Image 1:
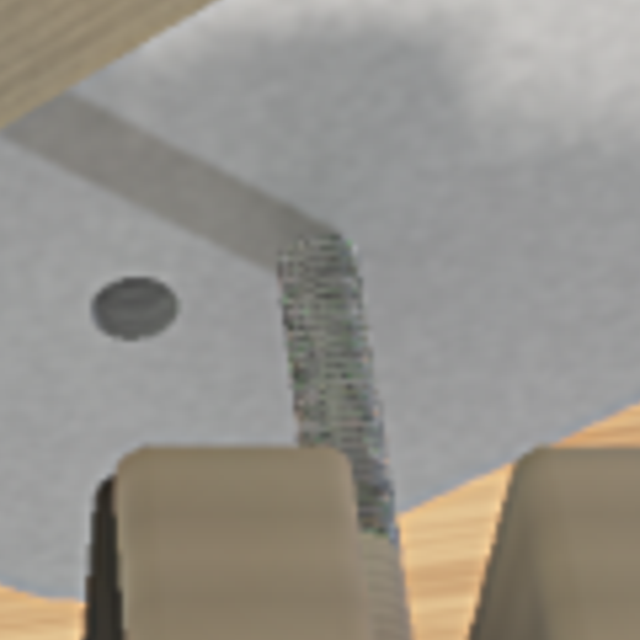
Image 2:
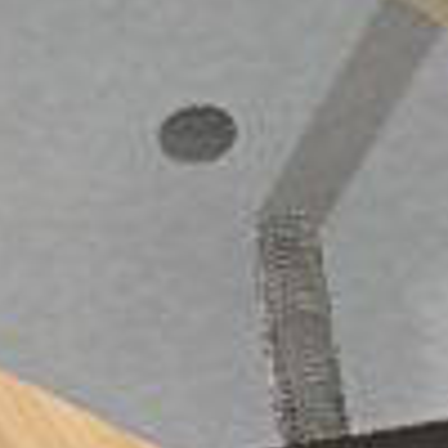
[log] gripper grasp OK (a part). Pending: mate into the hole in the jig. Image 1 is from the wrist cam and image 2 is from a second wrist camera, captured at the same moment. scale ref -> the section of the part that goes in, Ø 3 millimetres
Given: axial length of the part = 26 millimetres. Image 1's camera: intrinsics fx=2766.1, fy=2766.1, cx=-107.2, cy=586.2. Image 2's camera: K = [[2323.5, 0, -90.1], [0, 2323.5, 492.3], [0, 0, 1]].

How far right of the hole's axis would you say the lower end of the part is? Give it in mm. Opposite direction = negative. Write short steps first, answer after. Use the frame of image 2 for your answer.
Tip at (283, 233), hole at (197, 134)
Gap along the axis ≈ 0.2 mm
Pushed straight in, it lands at (282, 230)
Its miss has a component of 72.2 px right
Scale that way ≈ 24.2 px/mm
Offset = 72.2 / 24.2 = 3.0 mm
=> 3.0
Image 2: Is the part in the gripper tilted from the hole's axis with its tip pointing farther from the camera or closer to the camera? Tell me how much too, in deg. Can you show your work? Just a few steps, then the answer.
Tip at (283, 233)
10 mm back along its center line: (309, 408)
If it were straight, that would be at (308, 408)
The difference has a component of 0.8 px closer to the camera
At about 16.3 px/mm, that's 0.8 / 16.3 = 0.0 mm
Its back end leans asin(0.0 / 10) = 0° that way
=> 0°
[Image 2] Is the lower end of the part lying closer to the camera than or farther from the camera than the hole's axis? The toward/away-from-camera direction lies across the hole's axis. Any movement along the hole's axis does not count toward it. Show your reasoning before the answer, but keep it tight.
Image 2: tip at (283, 233), hole at (197, 134)
Image 1: tip at (317, 261), hole at (134, 309)
Let g be the gap along the axis, d the offset away from image 2's camera, and s the offset to the right in image 2
s ≈ 3.0 mm
In image 2 it looks 4.6 mm out along the axis: 0.67 g + 0.74 d - 0.02 s = 4.6
In image 1 it looks 6.6 mm across the axis (right is positive): 0.98 d + 0.19 s = 6.6
Solving: g = 0.2 mm, d = 6.2 mm
=> farther
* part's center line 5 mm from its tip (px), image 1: (331, 362)
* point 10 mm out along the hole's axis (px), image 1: (149, 517)
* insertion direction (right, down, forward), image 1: [0.00, -0.77, 0.63]
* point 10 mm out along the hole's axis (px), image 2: (218, 311)
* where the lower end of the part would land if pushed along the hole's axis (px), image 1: (317, 258)
